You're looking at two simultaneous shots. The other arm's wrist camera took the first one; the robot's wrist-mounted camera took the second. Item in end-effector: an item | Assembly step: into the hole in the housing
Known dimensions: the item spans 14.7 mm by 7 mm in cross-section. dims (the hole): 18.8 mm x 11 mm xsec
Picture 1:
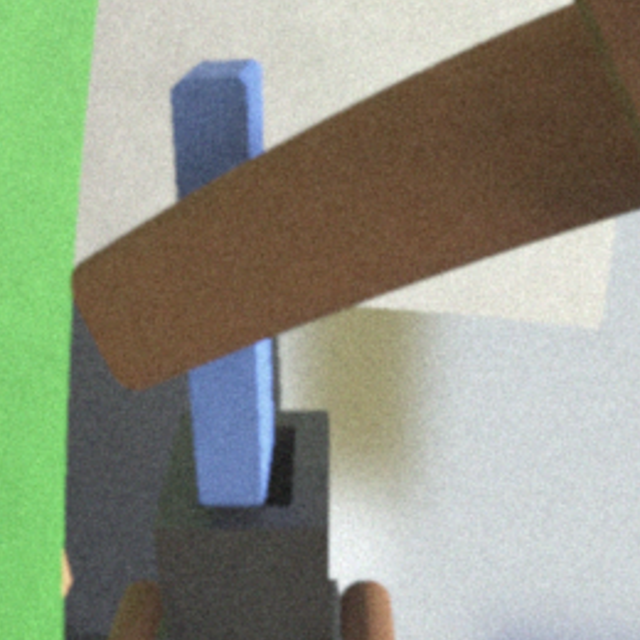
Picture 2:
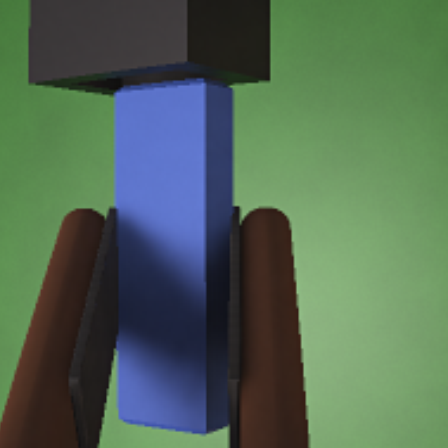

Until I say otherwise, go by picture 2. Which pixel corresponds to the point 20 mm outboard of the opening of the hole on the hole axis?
(148, 226)
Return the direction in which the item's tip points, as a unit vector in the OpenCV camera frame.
[0.00, -1.00, -0.07]
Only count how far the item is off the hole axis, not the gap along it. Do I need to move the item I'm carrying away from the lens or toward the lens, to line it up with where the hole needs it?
I need to move it away from the lens.
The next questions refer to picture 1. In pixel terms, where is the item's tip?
(238, 474)
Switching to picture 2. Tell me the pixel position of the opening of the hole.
(148, 81)
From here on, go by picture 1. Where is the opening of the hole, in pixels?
(248, 463)
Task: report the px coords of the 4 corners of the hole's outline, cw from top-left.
(210, 426), (296, 425), (292, 506), (194, 507)
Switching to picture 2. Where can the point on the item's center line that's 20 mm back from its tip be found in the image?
(173, 231)
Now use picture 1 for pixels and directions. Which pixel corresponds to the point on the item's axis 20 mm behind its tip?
(229, 316)
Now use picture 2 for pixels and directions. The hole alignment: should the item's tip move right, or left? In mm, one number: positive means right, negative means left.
-3.4
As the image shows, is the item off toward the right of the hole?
Yes
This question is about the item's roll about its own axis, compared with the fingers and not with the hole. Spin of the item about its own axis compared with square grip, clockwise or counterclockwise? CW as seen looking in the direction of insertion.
Counterclockwise
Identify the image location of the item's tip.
(173, 84)
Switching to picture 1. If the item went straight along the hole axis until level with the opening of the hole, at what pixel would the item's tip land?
(238, 479)
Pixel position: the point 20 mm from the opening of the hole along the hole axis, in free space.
(240, 309)
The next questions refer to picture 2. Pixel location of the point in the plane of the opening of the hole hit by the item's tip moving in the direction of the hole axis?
(173, 79)
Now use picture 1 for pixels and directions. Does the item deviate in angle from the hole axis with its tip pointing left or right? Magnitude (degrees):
0 deg
